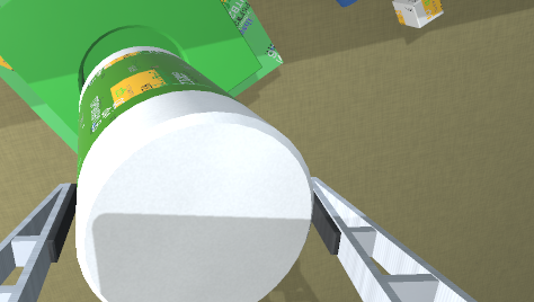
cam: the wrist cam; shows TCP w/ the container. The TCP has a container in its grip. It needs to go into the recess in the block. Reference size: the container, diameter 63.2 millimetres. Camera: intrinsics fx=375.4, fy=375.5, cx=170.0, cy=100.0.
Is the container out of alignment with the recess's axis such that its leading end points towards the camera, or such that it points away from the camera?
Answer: away
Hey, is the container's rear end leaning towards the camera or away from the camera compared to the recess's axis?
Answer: towards
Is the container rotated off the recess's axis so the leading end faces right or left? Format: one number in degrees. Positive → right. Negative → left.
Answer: -4
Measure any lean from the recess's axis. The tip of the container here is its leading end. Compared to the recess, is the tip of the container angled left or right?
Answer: Left.
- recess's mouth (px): (136, 81)
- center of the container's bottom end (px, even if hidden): (142, 106)
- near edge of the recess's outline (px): (123, 29)
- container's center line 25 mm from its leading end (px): (150, 123)
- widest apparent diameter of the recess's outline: 107 px
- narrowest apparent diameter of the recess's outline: 101 px
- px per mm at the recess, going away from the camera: 1.5
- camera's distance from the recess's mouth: 23.3 cm
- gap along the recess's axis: 42.5 mm
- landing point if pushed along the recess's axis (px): (136, 80)
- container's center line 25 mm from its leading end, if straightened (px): (147, 127)
